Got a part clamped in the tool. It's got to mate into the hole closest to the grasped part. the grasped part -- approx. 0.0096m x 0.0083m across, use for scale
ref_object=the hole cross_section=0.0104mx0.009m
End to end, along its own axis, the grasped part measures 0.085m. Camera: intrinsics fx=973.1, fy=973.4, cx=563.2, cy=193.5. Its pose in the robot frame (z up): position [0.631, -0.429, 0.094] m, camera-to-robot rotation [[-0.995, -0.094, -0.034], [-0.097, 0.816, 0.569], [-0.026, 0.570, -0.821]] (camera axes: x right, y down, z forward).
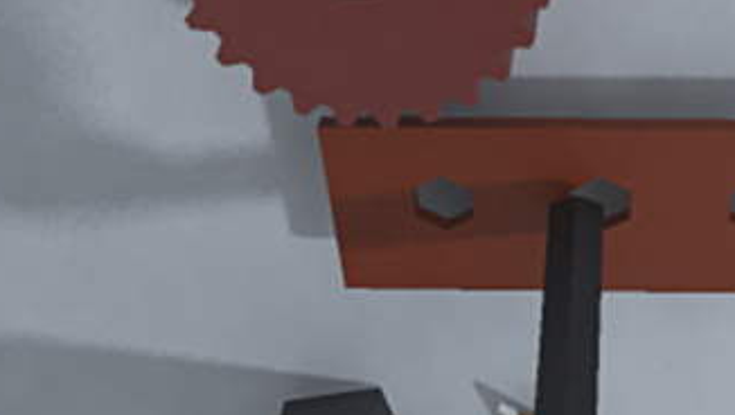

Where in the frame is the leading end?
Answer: (576, 210)
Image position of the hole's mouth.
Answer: (600, 205)
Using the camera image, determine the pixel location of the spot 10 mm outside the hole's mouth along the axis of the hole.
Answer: (601, 245)
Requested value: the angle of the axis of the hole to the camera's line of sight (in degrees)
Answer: 35°
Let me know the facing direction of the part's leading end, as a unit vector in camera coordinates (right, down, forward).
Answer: [0.05, -0.80, 0.60]
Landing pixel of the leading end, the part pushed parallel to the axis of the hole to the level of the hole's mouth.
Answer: (577, 205)
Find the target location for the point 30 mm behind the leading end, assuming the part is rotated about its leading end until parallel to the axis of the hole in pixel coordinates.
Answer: (573, 348)
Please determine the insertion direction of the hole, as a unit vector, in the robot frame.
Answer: [0.00, 0.00, -1.00]
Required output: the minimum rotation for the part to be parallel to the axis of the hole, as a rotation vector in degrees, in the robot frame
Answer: [19, 0, 0]
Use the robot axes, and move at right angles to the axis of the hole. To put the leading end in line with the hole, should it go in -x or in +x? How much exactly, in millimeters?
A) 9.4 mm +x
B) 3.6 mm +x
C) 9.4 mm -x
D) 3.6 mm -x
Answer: D
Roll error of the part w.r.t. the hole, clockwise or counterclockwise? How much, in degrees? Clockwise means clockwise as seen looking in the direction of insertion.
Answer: 0°
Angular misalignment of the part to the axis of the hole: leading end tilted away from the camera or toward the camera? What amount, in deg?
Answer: Toward, 19°
